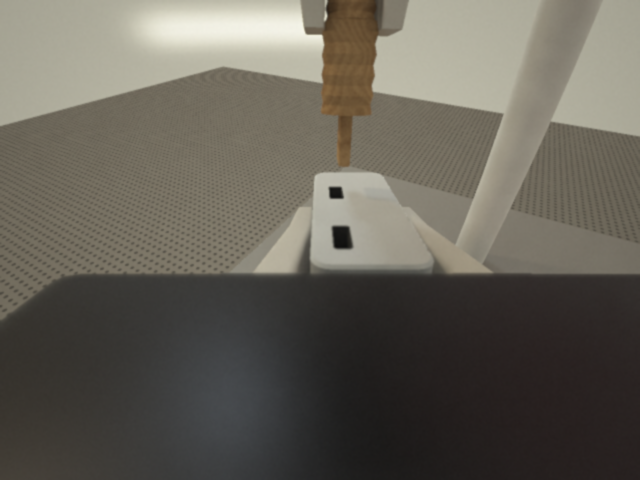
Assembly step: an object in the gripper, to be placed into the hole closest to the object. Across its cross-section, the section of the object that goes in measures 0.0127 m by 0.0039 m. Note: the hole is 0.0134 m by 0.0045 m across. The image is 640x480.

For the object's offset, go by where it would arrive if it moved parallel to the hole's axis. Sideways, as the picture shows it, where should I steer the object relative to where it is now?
Further left
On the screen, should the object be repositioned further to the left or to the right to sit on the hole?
It should be repositioned further to the left.
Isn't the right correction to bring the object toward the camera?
Yes
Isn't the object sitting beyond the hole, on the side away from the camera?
Yes
